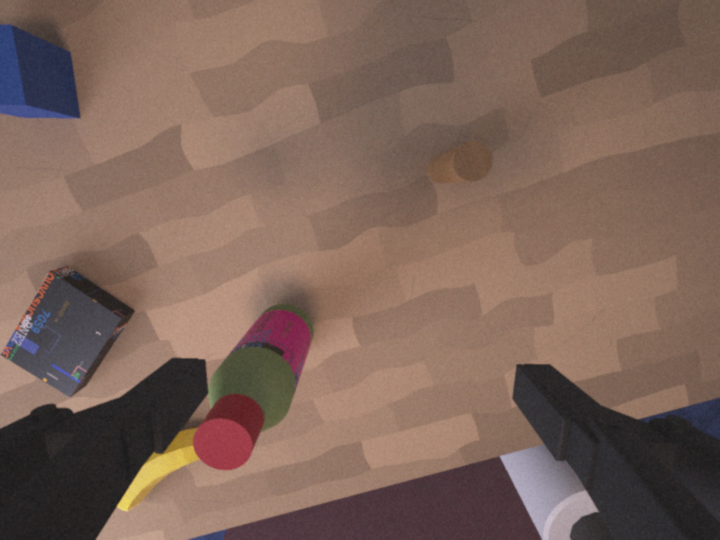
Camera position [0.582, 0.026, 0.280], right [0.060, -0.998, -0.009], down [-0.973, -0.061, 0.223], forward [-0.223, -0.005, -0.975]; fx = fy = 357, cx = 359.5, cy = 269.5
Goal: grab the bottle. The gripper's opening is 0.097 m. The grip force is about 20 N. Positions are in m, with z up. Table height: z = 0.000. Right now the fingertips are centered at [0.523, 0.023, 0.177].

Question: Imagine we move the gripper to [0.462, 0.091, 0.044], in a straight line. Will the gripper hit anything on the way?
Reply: Yes

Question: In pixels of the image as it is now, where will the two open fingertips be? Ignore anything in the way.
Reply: [195, 352] and [330, 354]

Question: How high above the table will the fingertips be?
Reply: 0.044 m

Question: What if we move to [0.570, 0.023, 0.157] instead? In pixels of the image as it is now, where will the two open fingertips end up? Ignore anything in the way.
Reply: [227, 220] and [511, 224]

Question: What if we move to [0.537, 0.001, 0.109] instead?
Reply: [310, 281] and [506, 284]

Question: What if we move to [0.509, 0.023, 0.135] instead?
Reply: [249, 356] and [469, 359]

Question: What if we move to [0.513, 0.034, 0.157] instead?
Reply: [201, 370] and [458, 375]
